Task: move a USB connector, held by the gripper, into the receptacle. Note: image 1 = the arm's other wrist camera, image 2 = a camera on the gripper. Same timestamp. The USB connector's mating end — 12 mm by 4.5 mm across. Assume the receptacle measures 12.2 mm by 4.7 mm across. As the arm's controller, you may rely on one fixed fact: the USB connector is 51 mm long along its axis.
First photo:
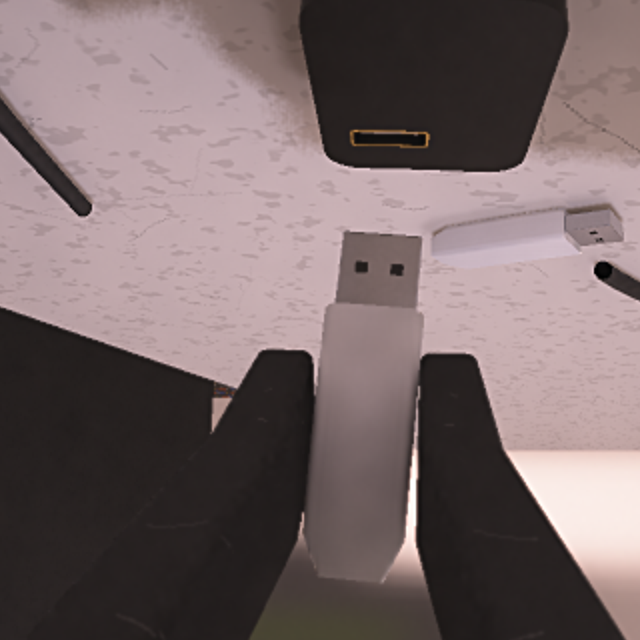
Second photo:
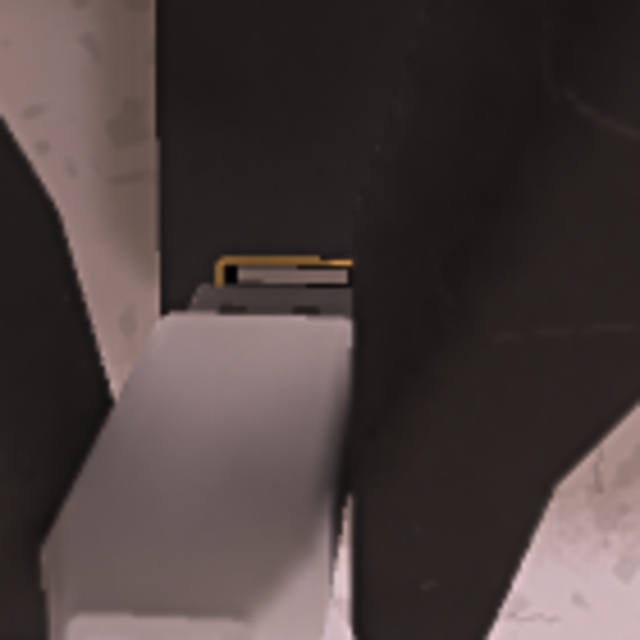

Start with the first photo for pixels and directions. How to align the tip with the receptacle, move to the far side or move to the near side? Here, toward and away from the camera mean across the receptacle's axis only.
Far side
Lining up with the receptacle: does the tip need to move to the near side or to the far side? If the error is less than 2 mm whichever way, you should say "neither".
Far side
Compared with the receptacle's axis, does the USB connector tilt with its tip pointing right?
Yes
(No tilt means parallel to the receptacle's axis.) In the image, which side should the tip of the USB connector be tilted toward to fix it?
Left
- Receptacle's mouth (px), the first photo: [389, 138]
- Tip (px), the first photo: [383, 238]
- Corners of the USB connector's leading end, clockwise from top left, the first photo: [343, 230], [422, 236], [422, 246], [345, 241]
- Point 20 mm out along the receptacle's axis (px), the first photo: [384, 248]
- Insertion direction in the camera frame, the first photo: [0.02, -0.99, 0.11]
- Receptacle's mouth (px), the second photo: [292, 288]
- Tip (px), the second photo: [278, 313]
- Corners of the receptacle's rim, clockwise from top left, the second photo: [221, 261], [363, 264], [362, 315], [221, 312]
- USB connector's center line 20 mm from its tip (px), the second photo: [243, 417]
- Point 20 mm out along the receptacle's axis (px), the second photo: [279, 378]
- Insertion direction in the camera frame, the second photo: [0.03, -0.56, 0.83]
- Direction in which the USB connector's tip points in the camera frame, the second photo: [0.09, -0.54, 0.84]
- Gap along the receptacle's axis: 2.04 cm
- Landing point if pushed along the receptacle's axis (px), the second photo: [291, 228]
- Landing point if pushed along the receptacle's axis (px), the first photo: [388, 122]
